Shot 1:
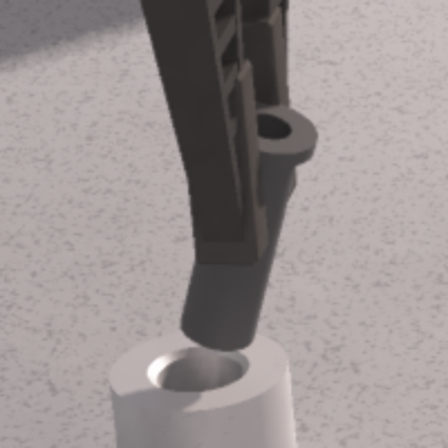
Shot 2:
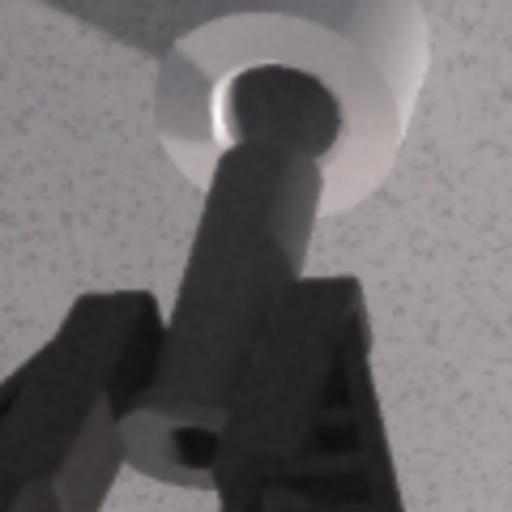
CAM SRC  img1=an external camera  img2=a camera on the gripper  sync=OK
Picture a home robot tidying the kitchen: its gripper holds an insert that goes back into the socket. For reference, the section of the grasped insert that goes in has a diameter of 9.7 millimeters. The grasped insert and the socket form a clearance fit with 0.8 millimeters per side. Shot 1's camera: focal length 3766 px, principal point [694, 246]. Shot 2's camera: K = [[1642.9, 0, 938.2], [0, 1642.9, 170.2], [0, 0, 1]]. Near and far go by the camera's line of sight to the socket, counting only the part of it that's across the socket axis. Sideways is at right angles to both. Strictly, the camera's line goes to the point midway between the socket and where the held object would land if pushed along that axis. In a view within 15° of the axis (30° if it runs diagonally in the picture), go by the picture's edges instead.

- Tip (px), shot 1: [217, 330]
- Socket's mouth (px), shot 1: [198, 368]
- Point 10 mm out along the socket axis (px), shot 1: [191, 299]
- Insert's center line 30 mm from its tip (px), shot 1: [265, 131]
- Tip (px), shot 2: [270, 175]
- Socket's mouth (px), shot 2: [278, 119]
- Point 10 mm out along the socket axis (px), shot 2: [253, 170]
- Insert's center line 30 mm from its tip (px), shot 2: [198, 440]
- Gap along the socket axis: 5.7 mm
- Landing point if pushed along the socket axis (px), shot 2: [283, 146]
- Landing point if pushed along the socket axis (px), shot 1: [221, 369]

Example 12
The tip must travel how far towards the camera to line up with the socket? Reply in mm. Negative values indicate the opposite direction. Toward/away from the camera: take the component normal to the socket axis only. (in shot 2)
2.6

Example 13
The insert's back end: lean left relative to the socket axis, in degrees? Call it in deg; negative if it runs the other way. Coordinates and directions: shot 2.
-7

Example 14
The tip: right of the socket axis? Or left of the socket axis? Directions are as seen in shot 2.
Right

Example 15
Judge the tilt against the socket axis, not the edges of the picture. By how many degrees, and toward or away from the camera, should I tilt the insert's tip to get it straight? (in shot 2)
16 degrees, away from the camera.

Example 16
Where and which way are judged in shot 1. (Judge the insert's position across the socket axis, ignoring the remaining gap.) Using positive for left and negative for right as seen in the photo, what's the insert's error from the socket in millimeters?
-2.8 mm
